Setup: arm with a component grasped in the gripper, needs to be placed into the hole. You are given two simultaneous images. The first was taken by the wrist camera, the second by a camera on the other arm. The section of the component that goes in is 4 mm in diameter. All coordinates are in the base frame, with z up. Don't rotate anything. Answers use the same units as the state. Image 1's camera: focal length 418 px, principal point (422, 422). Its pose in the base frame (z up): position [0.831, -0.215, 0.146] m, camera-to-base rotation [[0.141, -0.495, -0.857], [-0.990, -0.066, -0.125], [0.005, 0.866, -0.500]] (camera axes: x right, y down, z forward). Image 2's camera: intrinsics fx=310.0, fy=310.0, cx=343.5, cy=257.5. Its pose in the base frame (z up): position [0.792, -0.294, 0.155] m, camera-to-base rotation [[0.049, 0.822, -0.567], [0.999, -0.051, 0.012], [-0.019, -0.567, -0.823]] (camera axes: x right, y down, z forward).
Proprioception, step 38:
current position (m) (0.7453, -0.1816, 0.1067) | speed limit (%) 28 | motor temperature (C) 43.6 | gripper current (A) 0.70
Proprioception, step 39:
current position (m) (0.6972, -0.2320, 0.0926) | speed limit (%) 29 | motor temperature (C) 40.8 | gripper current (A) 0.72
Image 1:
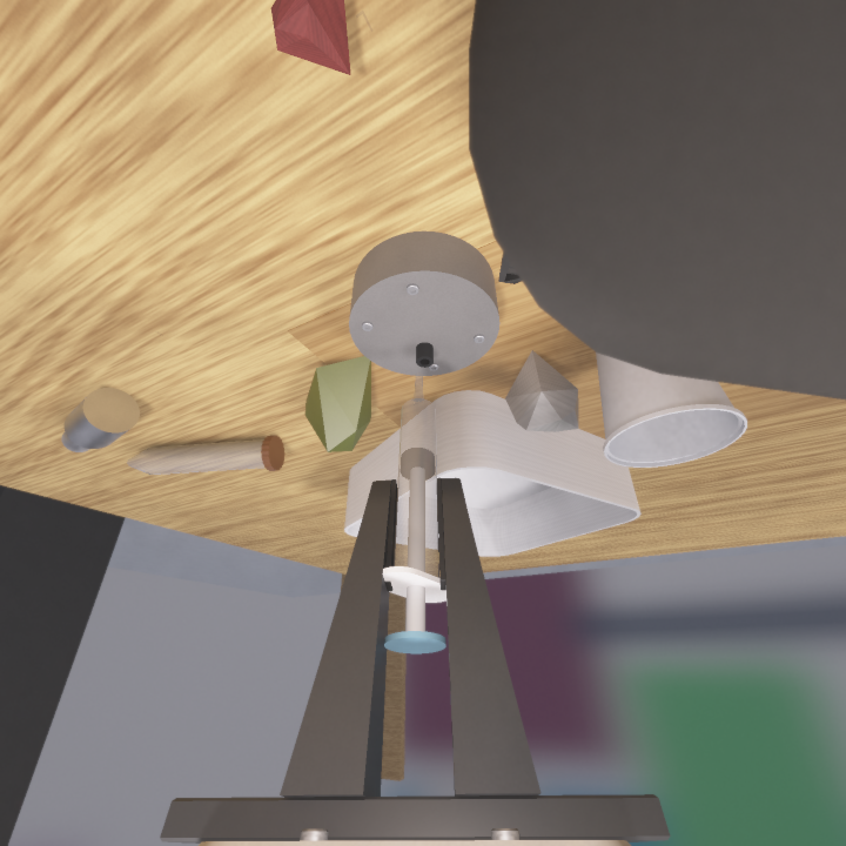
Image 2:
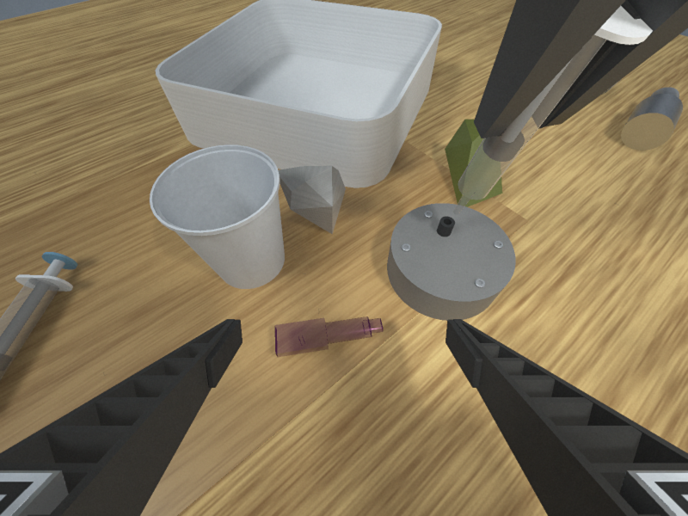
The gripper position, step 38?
(0.7453, -0.1816, 0.1067)

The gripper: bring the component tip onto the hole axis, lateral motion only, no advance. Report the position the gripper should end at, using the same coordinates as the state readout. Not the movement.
(0.6971, -0.2346, 0.0926)
